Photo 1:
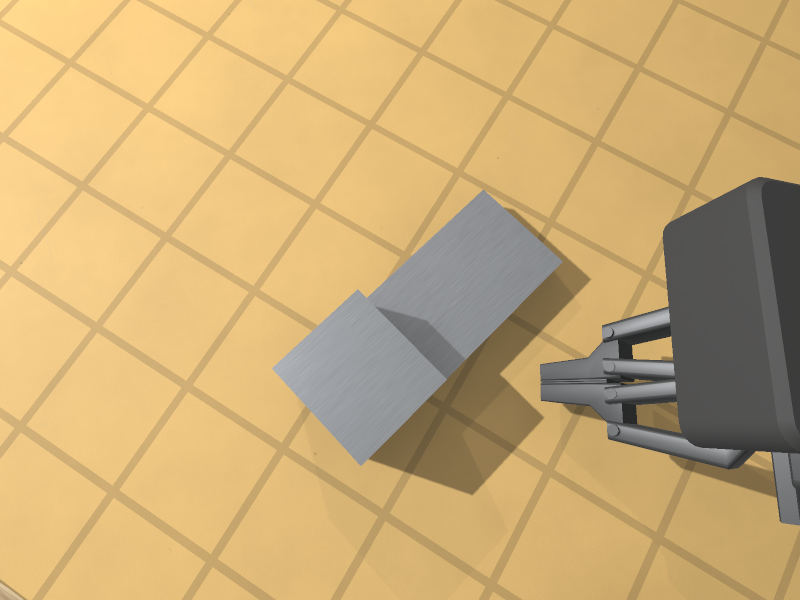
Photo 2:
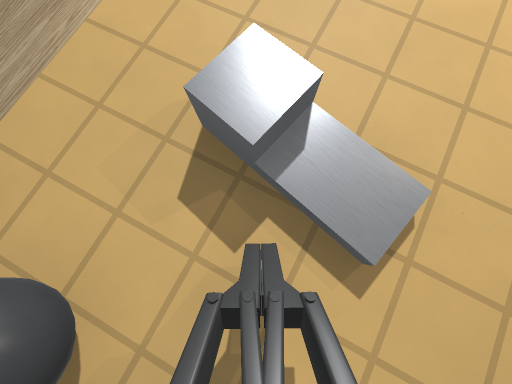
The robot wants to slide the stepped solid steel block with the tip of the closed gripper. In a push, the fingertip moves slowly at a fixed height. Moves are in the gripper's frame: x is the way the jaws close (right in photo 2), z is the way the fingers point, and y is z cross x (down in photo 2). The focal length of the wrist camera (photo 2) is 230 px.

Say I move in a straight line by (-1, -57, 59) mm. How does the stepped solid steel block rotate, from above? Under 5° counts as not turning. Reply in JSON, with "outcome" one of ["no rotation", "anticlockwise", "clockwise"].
{"outcome": "clockwise"}
